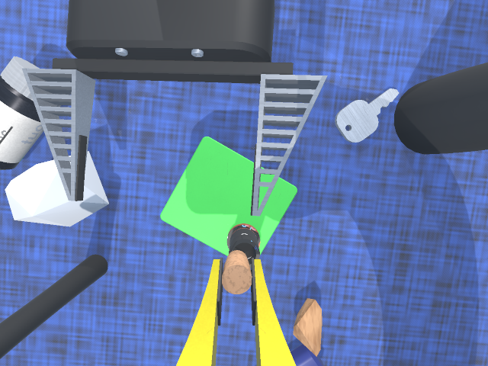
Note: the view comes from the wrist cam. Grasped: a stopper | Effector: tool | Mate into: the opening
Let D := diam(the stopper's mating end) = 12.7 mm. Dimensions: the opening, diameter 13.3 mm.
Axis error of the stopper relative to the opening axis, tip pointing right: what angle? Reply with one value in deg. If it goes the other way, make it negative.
0
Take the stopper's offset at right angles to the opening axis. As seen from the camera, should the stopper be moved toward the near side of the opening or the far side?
far
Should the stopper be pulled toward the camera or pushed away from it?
pushed
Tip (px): x=237, y=260
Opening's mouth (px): x=244, y=254
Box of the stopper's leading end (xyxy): [226, 250, 247, 270]
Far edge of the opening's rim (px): x=244, y=265
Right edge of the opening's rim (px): x=256, y=254
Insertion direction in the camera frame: [-0.02, -0.09, 1.00]
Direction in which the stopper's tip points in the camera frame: [-0.02, -0.09, 1.00]
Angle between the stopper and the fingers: 26°
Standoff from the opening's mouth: 11.8 mm
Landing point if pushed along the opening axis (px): x=237, y=252
